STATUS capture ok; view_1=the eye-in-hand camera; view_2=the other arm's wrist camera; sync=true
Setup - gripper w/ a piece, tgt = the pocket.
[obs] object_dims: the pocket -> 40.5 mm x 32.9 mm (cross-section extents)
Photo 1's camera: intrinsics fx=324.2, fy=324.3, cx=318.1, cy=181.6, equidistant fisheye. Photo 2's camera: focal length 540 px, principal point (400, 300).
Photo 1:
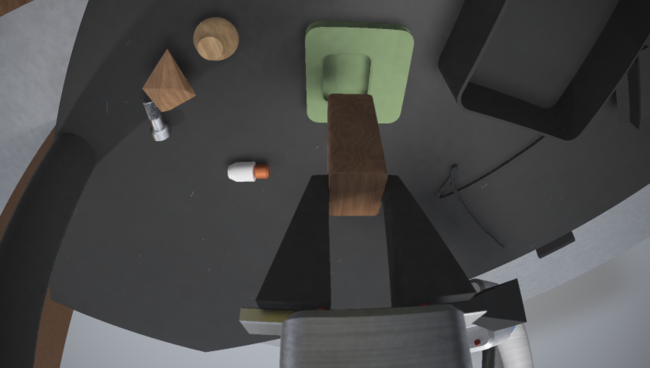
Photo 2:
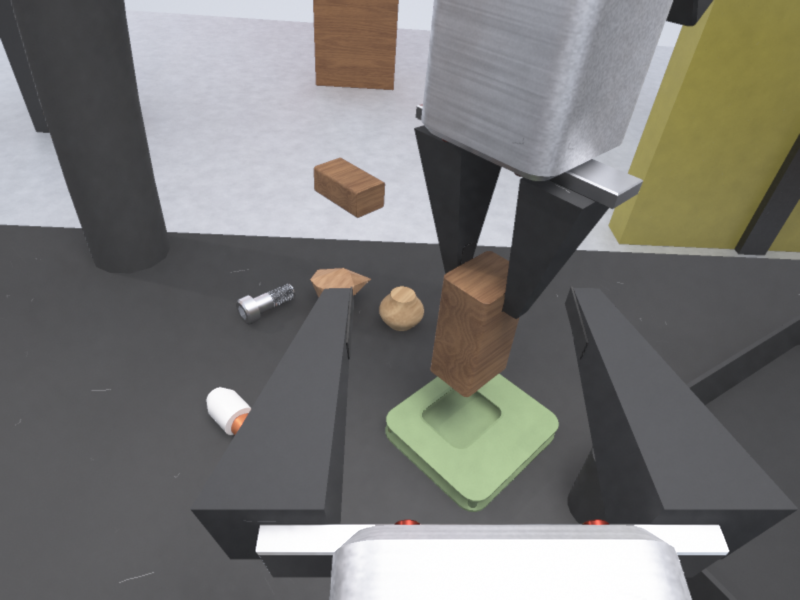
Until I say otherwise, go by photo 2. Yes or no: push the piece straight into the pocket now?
Yes. It's lined up and straight, so push it straight in.
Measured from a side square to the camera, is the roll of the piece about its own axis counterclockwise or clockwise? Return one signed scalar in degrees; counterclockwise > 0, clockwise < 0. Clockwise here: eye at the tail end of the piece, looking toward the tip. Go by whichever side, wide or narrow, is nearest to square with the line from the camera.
-32
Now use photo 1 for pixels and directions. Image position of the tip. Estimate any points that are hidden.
(348, 116)
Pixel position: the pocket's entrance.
(346, 80)
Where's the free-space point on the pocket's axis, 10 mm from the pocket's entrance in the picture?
(347, 87)
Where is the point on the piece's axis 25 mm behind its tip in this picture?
(351, 143)
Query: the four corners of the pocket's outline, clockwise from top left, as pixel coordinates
(323, 54), (372, 55), (366, 103), (322, 102)
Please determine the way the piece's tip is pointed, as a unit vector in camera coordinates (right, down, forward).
[0.01, -0.76, 0.65]
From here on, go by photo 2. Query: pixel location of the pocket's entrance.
(462, 412)
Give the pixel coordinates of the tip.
(468, 368)
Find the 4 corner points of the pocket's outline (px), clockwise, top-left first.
(417, 413), (463, 379), (505, 411), (460, 450)
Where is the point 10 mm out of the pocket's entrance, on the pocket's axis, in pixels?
(464, 401)
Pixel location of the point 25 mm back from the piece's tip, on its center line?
(475, 334)
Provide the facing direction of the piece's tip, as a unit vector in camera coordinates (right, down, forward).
[-0.06, 0.77, 0.64]
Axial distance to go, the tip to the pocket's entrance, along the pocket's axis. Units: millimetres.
38.8 mm
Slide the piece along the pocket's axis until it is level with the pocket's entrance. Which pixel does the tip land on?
(458, 413)
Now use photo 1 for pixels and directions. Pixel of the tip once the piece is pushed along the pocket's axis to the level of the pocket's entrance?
(345, 82)
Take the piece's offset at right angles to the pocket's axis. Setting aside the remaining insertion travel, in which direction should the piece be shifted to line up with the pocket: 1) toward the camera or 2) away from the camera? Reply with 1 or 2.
1
